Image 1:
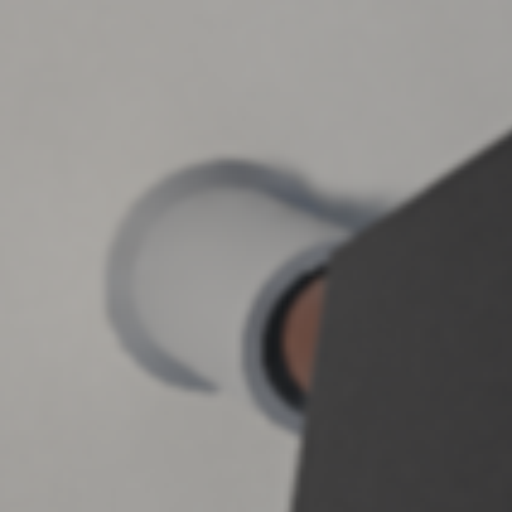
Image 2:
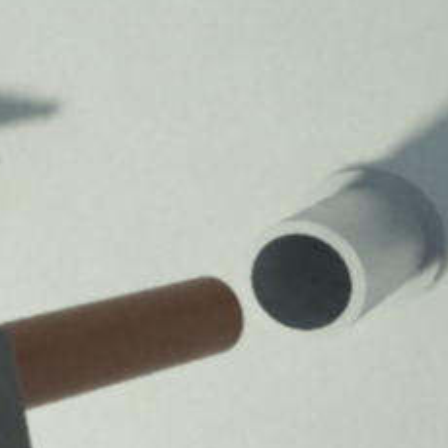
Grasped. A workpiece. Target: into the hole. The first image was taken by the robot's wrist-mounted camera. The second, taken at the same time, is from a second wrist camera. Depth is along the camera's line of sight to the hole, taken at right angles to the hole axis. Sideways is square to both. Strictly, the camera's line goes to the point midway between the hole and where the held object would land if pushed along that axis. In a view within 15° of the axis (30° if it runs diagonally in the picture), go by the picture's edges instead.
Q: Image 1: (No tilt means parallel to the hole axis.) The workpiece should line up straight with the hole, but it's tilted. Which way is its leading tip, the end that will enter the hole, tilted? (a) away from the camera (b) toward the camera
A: a
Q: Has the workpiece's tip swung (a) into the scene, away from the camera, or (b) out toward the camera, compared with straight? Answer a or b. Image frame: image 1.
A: a
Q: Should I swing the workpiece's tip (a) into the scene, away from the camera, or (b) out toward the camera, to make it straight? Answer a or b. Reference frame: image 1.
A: b
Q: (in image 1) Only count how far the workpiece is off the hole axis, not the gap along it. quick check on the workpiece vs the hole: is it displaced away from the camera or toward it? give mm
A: toward the camera, 5 mm
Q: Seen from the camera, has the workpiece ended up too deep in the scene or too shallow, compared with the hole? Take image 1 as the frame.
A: Too shallow
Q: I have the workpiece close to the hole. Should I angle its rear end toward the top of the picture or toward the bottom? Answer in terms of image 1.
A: Bottom
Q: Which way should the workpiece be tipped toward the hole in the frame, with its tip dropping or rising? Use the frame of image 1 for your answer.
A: rising
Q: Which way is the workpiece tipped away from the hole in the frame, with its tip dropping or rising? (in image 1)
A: dropping
